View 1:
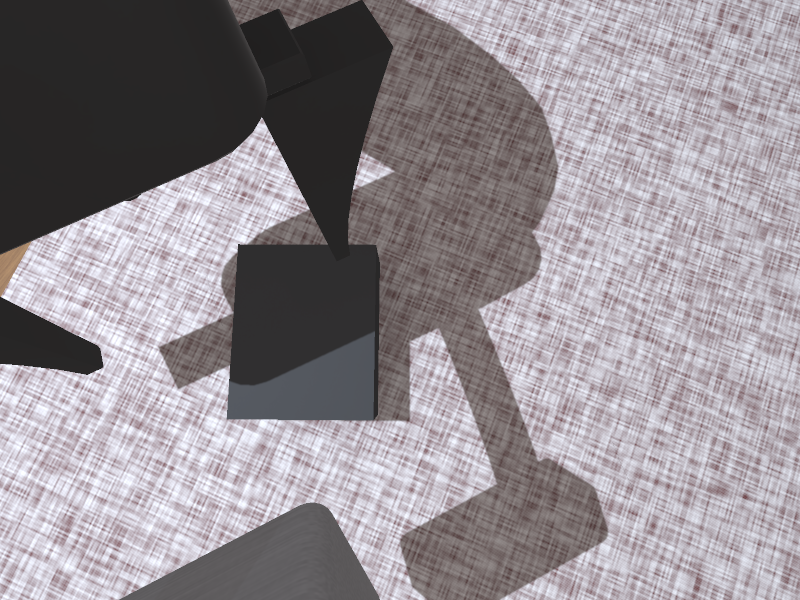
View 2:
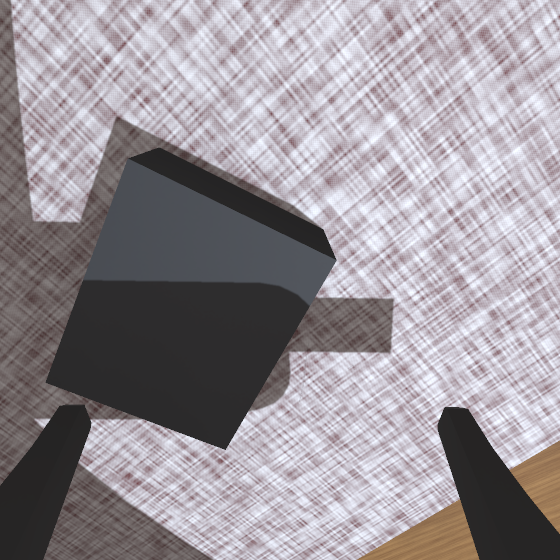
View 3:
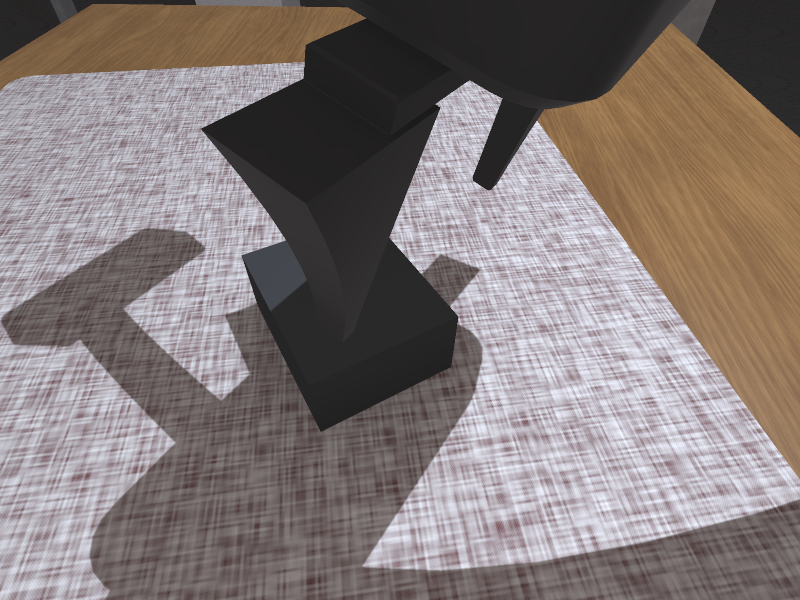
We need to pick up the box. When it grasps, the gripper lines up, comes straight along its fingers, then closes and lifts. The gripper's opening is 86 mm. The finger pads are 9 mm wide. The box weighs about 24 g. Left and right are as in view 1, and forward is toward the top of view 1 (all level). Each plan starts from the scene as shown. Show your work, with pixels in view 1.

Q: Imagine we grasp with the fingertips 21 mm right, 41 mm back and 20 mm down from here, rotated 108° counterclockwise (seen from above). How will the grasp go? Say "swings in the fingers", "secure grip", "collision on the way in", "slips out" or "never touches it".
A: Open fingertips: [215, 337] and [365, 511]
Their height above the table: 20 mm
Way in: clear.
The fingers overlap it by 10 mm from their tips.
They meet a corner or a slope.
That's too steep for friction to hold.
Answer: slips out

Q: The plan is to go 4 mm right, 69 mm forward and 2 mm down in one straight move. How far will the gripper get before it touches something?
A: Path of the gripper's tip: [219, 304] to [243, 122]
Height above the table: 40 mm to 38 mm
Nothing is in the way.
Answer: All the way

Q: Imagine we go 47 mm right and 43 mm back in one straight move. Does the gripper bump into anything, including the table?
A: Path of the gripper's tip: [219, 304] to [352, 432]
Height above the table: 40 mm to 40 mm
Nothing is in the way.
Answer: No.
